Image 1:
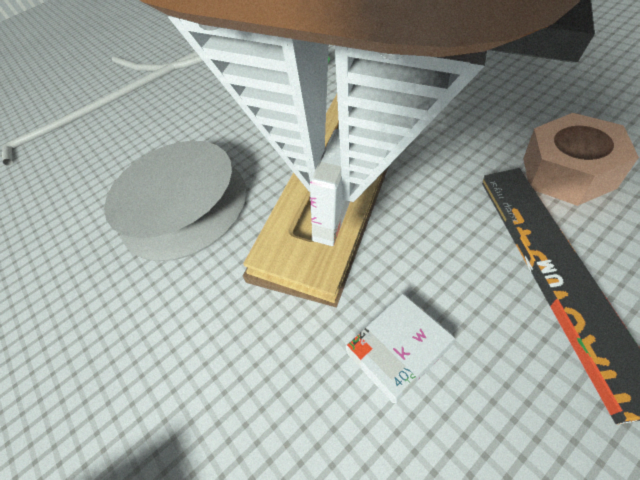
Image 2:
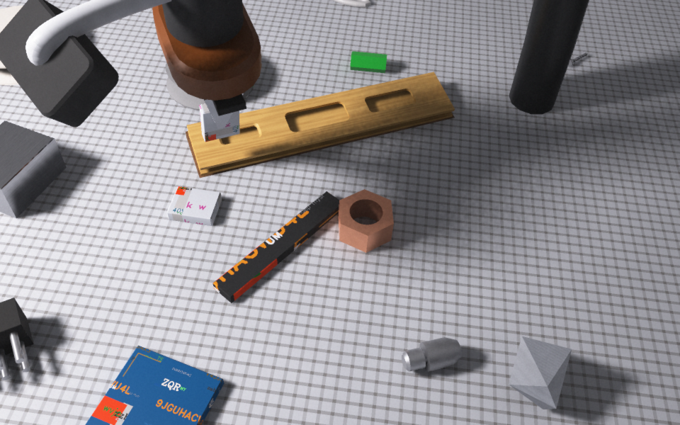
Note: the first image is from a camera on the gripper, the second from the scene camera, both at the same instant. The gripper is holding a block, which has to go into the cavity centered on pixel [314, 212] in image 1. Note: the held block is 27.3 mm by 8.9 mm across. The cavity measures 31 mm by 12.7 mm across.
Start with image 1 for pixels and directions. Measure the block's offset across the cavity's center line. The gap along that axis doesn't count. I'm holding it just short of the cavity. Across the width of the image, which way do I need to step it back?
To the left.
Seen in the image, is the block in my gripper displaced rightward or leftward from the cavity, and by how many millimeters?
Rightward, 8 mm
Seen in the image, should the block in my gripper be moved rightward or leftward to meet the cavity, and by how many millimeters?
Leftward, 8 mm
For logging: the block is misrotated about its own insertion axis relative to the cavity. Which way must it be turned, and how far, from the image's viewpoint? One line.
clockwise 2.3 degrees
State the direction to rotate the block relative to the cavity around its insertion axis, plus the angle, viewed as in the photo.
clockwise, 2.3°
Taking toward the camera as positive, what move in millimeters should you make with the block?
-23 mm
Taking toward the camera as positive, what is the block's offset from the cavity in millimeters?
23 mm
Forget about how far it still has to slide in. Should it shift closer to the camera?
No
